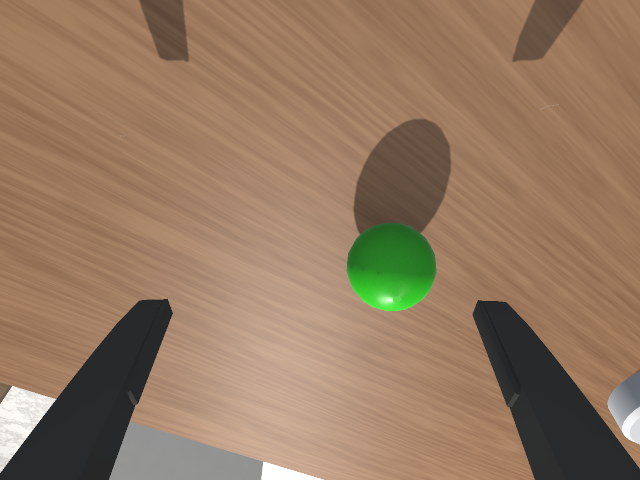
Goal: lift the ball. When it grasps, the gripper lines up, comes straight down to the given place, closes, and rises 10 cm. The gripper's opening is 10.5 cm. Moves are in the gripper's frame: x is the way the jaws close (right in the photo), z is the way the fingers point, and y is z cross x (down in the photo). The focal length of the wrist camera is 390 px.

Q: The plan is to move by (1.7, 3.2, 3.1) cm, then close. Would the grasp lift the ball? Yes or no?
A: No

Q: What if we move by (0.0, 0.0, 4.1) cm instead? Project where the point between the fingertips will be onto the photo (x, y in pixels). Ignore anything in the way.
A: (322, 233)

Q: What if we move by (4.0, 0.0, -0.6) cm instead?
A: (441, 319)

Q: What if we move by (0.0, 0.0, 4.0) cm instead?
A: (322, 234)

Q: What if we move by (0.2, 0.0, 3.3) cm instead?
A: (326, 244)

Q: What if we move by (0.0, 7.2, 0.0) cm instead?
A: (321, 410)

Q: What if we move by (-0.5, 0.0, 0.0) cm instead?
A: (308, 306)

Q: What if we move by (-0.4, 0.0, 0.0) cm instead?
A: (310, 306)
